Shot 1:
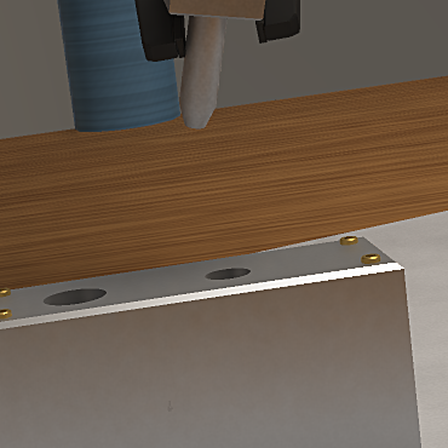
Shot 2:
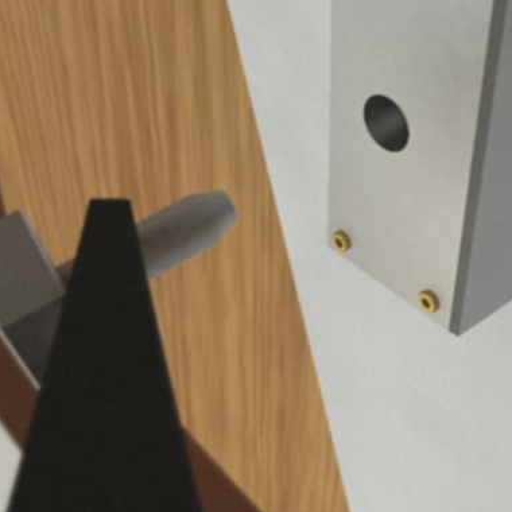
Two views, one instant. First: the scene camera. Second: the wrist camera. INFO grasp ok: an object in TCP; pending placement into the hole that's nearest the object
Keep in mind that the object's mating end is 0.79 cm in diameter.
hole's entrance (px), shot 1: x=227, y=273
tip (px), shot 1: x=194, y=125
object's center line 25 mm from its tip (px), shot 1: x=209, y=9
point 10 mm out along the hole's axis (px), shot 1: x=222, y=228
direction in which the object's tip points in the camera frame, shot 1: [-0.08, 0.91, 0.41]
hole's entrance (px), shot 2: x=385, y=123
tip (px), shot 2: x=229, y=203
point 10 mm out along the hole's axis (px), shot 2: x=338, y=149
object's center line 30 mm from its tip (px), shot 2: x=40, y=308
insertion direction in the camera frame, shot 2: [0.82, -0.44, 0.37]
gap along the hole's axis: 32.6 mm
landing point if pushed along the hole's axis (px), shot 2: x=396, y=113
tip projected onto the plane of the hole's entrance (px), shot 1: x=213, y=273
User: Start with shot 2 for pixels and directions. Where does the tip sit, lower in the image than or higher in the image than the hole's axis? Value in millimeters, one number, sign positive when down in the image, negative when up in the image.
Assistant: -0.5
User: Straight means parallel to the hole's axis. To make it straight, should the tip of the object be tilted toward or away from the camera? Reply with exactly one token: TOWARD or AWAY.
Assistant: AWAY
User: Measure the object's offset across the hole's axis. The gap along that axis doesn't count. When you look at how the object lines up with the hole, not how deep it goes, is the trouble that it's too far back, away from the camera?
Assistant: No
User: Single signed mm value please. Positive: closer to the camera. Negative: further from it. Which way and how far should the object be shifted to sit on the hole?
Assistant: -3.4
